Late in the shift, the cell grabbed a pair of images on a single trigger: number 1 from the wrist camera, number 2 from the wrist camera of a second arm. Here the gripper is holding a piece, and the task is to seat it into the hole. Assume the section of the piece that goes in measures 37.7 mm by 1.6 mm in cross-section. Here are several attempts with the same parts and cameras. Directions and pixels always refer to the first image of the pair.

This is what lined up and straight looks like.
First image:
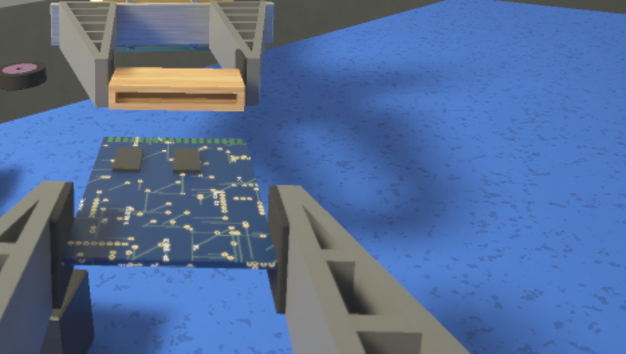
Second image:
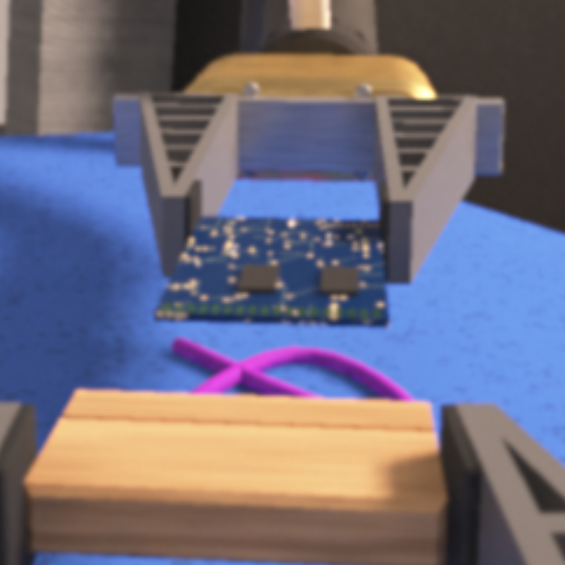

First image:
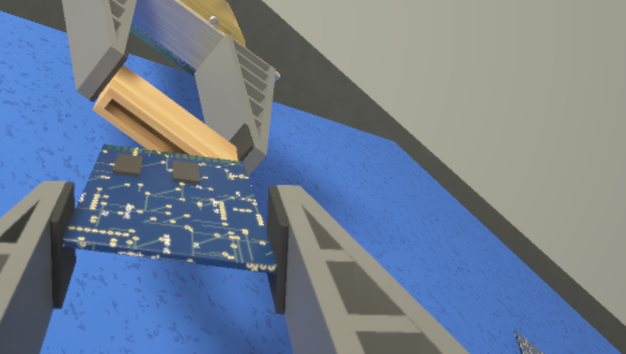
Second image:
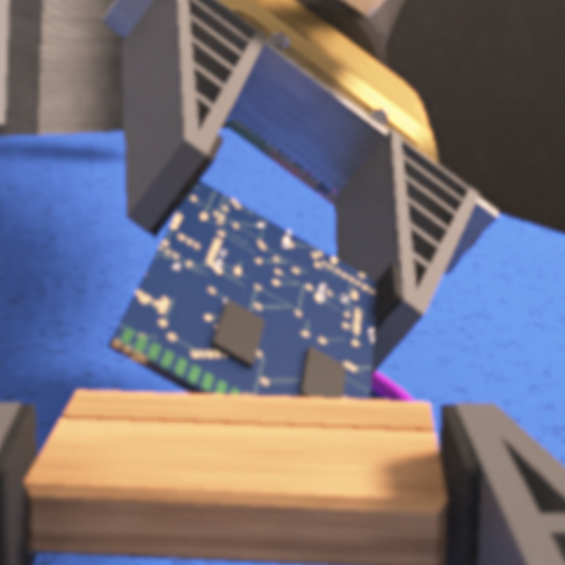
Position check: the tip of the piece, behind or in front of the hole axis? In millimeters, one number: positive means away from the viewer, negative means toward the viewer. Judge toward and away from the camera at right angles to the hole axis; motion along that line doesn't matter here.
1.0
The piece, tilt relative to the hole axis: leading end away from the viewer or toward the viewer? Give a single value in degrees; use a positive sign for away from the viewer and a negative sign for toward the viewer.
8
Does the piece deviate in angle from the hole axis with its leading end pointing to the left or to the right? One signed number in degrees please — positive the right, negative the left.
-1
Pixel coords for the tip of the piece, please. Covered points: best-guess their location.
(172, 155)

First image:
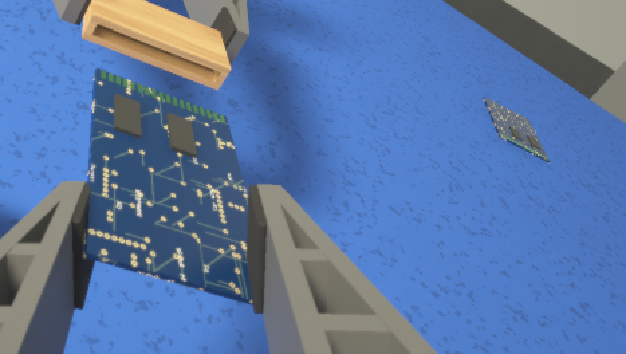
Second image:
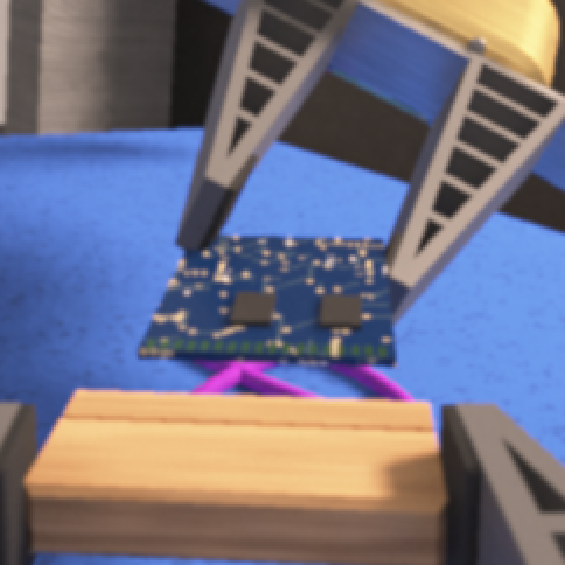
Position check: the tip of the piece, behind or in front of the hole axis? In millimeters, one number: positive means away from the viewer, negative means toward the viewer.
-0.4
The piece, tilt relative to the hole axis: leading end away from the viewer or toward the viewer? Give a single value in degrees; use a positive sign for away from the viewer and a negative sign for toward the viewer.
0
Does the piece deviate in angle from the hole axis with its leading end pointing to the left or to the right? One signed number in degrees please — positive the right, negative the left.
0
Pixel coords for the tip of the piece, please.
(162, 94)

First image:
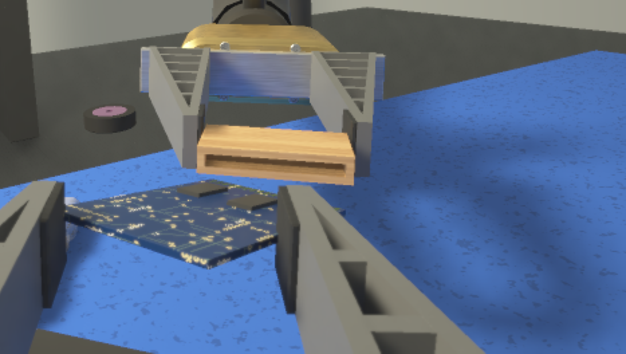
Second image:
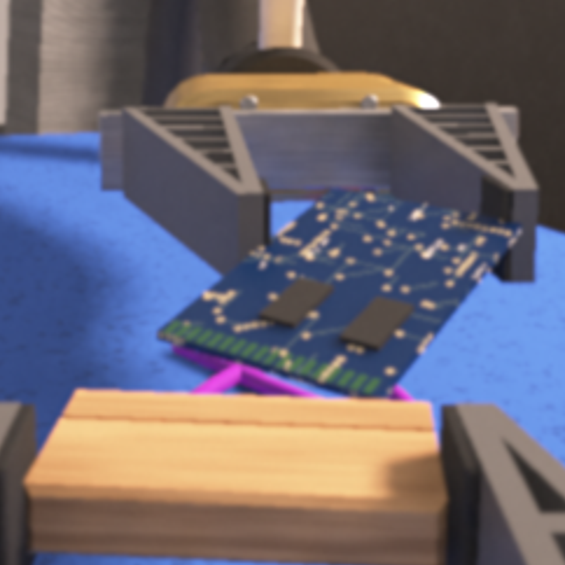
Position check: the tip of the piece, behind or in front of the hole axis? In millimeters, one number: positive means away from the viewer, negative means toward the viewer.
0.9
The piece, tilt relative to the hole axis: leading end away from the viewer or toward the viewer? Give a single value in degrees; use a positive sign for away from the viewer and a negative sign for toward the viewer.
12
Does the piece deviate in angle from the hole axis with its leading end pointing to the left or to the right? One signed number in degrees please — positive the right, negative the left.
27
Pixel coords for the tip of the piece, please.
(274, 196)

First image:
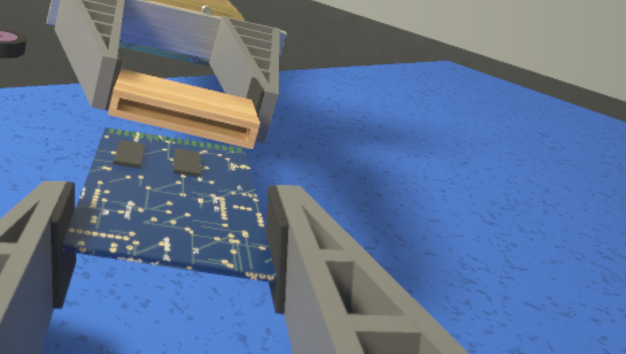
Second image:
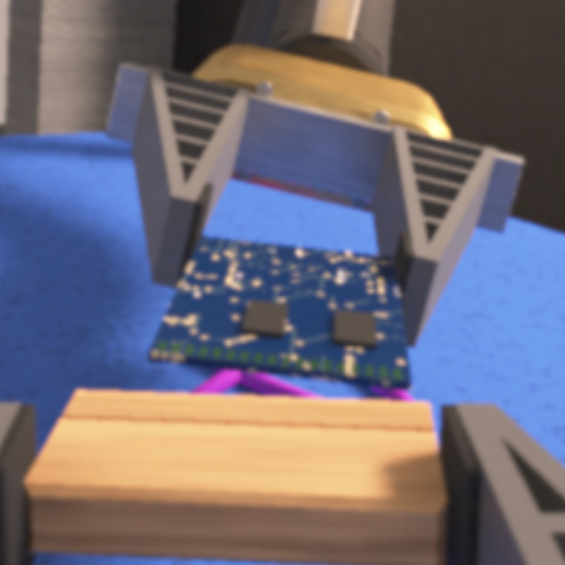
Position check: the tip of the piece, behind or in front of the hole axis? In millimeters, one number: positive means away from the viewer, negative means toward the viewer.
-0.3
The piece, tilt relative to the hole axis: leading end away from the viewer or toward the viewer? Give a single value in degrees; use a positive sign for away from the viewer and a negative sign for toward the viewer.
0
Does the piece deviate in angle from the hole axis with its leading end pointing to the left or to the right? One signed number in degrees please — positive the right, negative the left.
0
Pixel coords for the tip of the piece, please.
(174, 140)

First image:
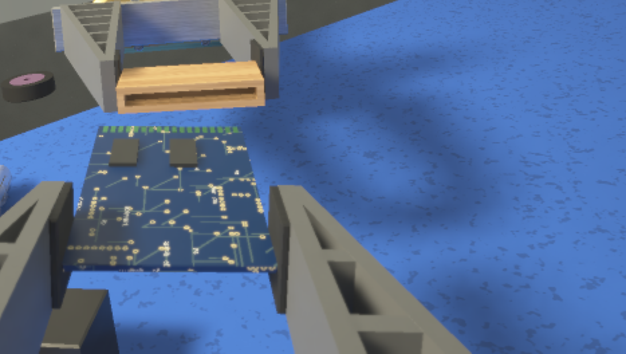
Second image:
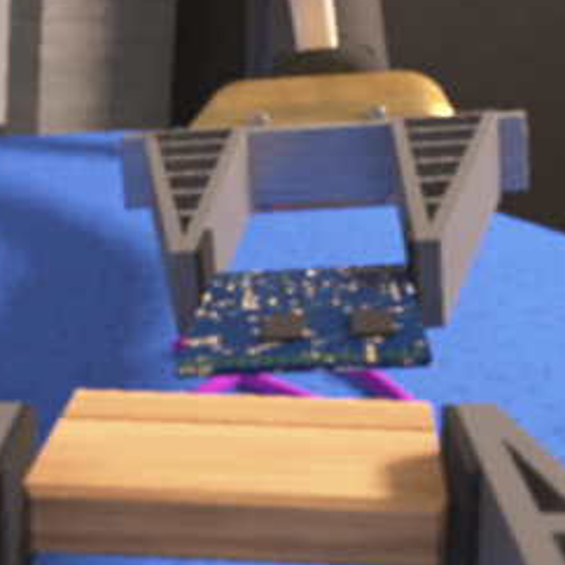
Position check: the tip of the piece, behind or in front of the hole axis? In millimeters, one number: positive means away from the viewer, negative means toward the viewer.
2.1
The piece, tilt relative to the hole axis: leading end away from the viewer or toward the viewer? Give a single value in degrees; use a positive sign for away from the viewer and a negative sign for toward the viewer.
-4
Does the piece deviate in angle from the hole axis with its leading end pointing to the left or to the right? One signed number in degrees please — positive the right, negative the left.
-1
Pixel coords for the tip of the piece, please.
(169, 128)
